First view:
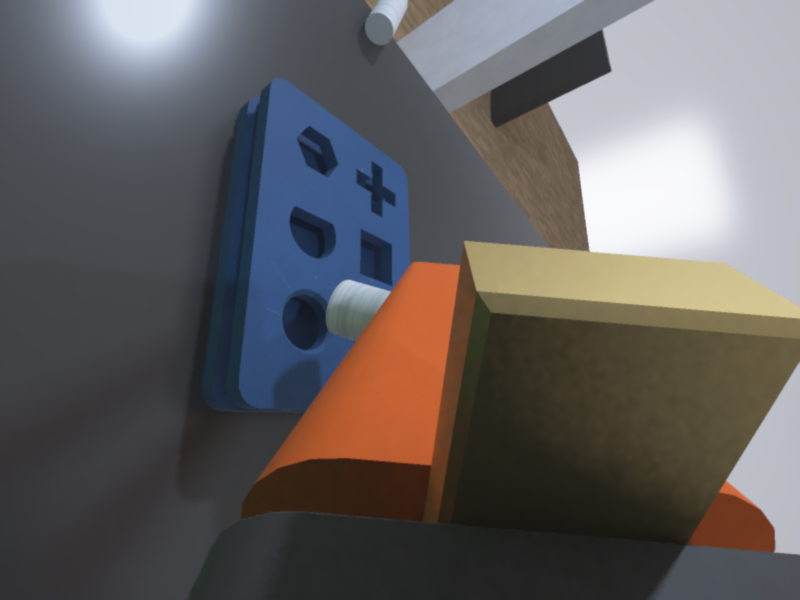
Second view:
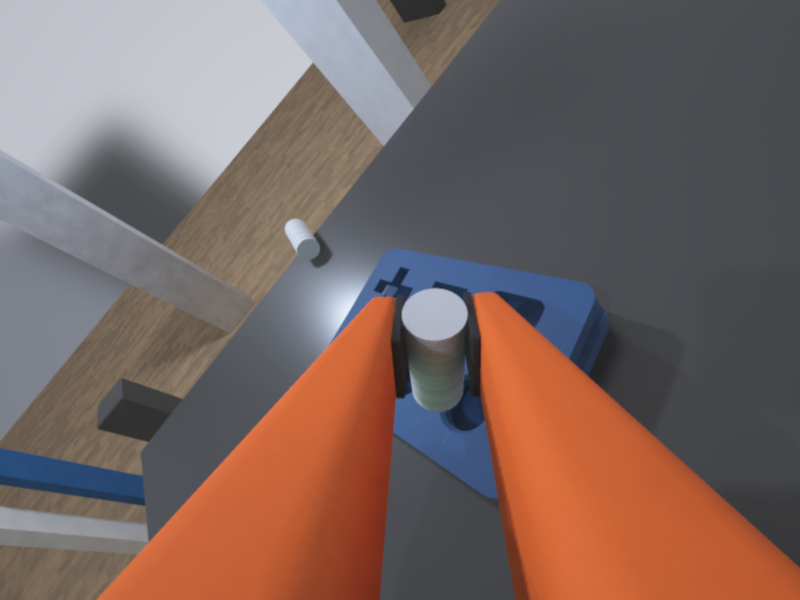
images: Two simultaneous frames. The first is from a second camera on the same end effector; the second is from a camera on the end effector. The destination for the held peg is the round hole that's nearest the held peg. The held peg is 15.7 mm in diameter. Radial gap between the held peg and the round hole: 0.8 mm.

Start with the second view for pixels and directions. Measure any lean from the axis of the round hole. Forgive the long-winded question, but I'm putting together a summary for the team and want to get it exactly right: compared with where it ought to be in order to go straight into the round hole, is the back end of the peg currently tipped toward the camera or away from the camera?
Toward

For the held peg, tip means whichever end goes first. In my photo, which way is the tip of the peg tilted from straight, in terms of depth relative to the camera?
Away from the camera

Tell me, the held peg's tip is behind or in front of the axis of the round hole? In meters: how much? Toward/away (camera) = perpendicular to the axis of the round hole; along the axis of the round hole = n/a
Behind, 0.0014 m

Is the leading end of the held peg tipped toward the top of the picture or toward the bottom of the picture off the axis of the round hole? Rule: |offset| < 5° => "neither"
Down

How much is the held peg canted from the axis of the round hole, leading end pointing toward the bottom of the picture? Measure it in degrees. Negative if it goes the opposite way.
23
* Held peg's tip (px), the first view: x=342, y=306
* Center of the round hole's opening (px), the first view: x=309, y=321
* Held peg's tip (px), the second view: x=437, y=387
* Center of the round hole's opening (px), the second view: x=465, y=403
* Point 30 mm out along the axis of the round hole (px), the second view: x=414, y=370
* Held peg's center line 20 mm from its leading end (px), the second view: x=436, y=353
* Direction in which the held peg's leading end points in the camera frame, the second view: [0.08, 0.66, 0.75]
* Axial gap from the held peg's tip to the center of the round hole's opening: 0.0149 m
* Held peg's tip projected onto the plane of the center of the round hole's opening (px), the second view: x=461, y=402
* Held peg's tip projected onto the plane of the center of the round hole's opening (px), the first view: x=307, y=316

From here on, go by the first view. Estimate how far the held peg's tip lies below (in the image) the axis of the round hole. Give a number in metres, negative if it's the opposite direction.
-0.0015

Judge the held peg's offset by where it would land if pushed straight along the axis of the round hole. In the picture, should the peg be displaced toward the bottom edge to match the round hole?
Yes
